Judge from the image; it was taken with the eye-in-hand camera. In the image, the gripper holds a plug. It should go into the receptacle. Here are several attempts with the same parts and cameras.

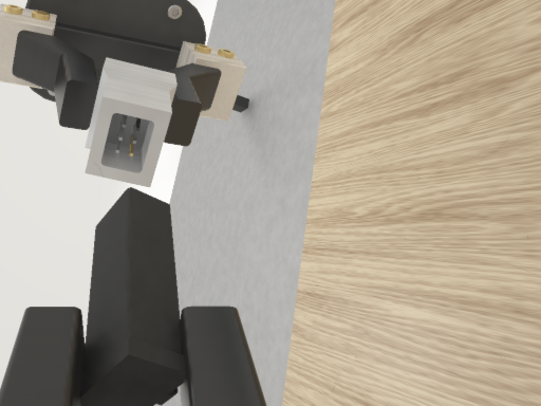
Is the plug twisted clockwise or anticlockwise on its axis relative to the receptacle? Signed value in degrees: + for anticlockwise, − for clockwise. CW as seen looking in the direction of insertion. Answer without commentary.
-18
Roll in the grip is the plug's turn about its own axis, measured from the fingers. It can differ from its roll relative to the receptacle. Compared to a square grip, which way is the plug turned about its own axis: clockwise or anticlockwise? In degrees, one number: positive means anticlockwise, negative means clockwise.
-31
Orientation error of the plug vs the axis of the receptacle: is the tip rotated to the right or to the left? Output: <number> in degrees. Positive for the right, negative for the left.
-2
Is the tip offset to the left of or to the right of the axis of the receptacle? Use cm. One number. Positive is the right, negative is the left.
+0.2
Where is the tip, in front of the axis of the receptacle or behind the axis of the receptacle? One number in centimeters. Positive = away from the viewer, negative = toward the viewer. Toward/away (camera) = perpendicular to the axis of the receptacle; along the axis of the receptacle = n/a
+0.5
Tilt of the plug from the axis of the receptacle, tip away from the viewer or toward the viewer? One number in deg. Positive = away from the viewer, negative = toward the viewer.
-13
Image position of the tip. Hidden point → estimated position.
(132, 215)
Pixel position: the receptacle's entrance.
(127, 143)
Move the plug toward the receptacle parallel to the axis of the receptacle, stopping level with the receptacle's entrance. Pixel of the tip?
(134, 165)

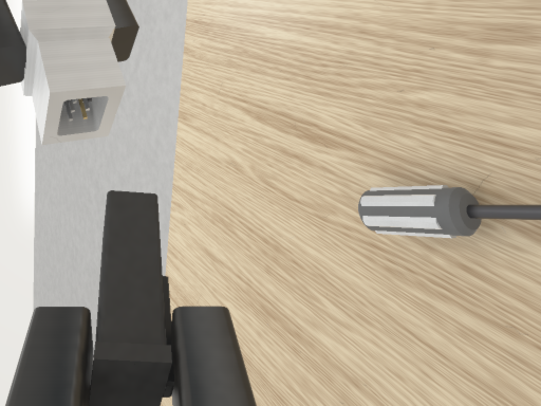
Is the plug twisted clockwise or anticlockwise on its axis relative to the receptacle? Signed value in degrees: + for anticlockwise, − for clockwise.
+5
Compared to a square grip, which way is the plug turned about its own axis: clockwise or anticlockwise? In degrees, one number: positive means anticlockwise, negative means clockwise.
-6
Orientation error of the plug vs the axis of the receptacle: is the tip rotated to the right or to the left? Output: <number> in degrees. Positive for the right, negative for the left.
+14
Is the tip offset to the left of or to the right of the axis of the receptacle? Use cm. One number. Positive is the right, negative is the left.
+0.3
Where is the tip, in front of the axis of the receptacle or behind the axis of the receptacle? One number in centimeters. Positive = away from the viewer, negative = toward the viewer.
+0.1
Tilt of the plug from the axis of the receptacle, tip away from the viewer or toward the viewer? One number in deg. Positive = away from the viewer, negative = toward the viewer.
+25
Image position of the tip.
(129, 215)
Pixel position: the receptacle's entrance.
(82, 116)
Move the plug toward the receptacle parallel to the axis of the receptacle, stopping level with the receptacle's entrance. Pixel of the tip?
(99, 114)

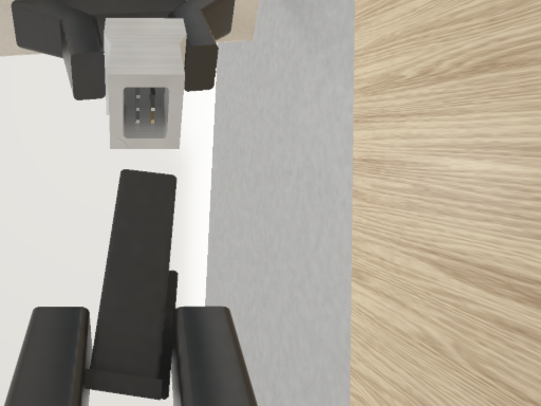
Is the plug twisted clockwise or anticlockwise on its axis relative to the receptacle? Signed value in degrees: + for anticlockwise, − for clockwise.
-1
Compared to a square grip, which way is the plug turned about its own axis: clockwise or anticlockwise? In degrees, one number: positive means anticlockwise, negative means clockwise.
+1
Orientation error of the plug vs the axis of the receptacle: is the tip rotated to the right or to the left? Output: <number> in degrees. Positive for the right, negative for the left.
+9
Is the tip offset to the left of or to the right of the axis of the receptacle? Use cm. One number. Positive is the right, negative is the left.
0.0
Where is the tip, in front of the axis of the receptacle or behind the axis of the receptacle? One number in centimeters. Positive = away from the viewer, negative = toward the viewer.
0.0
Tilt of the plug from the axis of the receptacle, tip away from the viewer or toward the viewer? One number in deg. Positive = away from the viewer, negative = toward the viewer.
-25
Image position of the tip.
(148, 185)
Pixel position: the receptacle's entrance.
(145, 113)
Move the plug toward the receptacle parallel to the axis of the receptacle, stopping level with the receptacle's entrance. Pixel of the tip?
(145, 113)

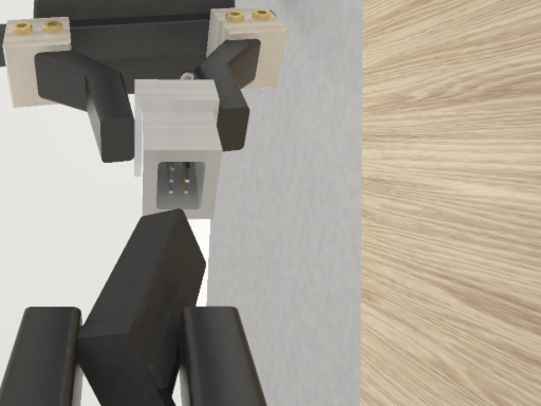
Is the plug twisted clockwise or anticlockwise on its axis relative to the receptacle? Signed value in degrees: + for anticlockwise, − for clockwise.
+27
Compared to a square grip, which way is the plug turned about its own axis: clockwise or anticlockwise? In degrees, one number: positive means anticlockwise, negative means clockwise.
+25
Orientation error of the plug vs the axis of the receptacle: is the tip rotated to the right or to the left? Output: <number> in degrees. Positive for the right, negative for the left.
+17
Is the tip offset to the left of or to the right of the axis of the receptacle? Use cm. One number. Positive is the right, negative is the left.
-0.2
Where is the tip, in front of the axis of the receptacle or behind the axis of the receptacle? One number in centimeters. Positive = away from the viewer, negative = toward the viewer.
+0.3
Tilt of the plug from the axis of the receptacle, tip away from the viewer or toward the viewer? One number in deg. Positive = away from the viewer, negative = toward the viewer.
+14
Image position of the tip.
(173, 240)
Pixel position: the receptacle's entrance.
(180, 186)
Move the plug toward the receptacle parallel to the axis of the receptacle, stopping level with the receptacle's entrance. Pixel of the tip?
(169, 198)

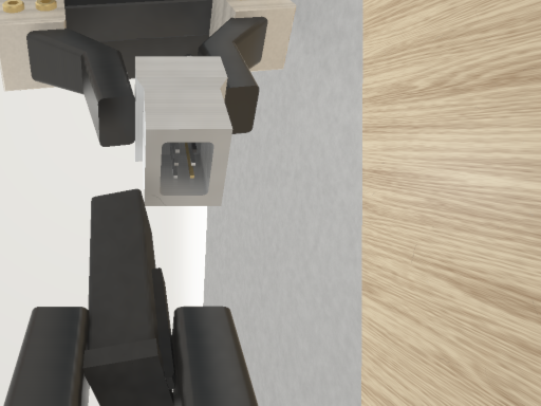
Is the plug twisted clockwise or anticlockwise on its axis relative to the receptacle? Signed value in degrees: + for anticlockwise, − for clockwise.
+11
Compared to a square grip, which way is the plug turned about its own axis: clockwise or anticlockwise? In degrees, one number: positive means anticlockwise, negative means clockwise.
+11
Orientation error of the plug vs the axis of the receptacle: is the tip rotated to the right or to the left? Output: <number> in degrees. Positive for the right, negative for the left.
-3
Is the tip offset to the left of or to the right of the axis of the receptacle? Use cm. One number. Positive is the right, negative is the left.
-1.1
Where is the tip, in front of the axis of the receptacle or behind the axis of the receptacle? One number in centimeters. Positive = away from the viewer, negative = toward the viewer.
+0.6
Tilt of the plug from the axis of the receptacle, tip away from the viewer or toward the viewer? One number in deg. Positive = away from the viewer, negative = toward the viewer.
0
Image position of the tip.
(122, 215)
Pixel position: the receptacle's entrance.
(185, 169)
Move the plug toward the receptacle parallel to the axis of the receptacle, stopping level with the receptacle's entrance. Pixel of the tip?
(122, 196)

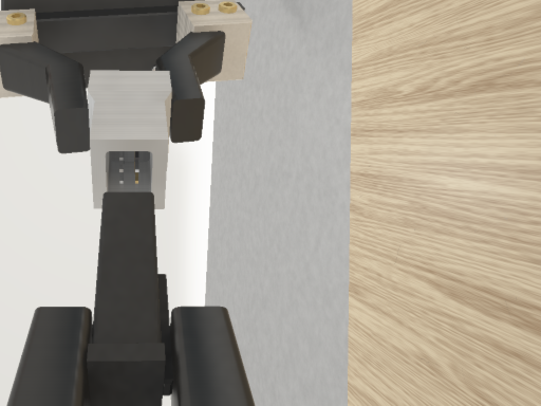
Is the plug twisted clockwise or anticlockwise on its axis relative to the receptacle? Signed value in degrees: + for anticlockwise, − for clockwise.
0
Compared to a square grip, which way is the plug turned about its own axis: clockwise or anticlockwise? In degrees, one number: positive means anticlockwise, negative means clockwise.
0
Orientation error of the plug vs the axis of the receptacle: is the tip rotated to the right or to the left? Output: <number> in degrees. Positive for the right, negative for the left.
0
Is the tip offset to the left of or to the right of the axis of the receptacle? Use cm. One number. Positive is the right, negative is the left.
0.0
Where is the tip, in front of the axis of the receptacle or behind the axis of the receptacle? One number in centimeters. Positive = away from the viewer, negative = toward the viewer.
0.0
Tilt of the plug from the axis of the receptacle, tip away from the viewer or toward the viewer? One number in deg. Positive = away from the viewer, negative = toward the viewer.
0
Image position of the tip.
(128, 215)
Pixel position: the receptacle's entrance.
(129, 176)
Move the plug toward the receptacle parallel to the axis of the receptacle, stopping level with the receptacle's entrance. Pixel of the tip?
(129, 176)

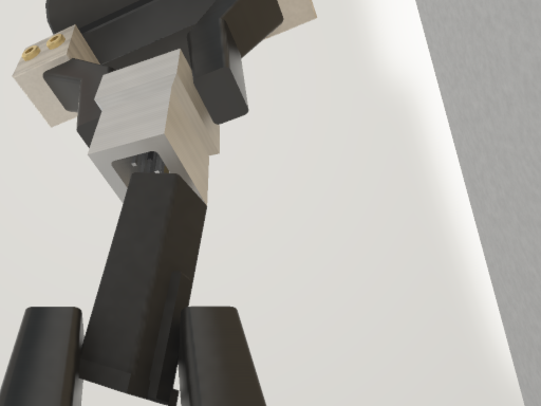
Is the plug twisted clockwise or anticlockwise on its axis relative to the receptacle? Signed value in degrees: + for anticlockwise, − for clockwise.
-2
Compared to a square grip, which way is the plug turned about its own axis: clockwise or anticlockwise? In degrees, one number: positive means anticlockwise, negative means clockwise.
+30
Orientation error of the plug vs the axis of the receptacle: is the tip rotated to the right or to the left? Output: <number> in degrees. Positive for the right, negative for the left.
+5
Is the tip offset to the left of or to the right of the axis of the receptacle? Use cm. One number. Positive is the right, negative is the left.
+0.4
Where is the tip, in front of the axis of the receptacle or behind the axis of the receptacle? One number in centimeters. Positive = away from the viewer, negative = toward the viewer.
-0.3
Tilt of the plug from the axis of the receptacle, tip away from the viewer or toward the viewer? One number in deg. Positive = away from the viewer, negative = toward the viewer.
-20
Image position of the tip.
(170, 189)
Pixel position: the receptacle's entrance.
(148, 180)
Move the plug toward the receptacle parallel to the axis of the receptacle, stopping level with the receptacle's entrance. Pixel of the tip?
(172, 171)

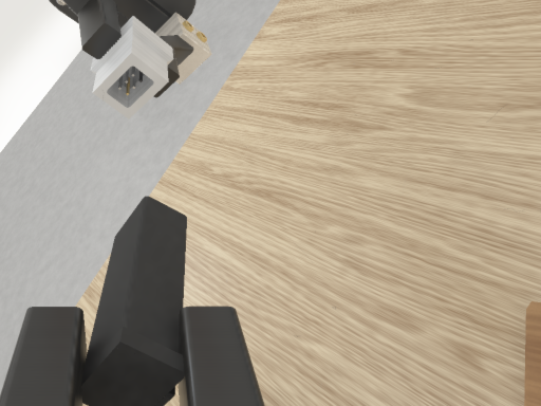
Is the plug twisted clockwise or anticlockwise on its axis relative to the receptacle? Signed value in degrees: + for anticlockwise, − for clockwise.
+13
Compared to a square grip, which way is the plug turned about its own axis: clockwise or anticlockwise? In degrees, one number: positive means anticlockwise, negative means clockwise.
-28
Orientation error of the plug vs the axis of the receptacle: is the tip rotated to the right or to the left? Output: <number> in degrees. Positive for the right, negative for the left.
+6
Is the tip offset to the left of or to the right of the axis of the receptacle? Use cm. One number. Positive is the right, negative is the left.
+0.5
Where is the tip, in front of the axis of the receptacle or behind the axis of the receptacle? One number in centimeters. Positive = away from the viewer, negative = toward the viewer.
-0.7
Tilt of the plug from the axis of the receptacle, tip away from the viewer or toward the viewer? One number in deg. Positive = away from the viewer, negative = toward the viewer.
+5
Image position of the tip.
(150, 227)
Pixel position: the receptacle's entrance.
(130, 87)
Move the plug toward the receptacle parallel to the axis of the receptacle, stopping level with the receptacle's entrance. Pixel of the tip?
(149, 65)
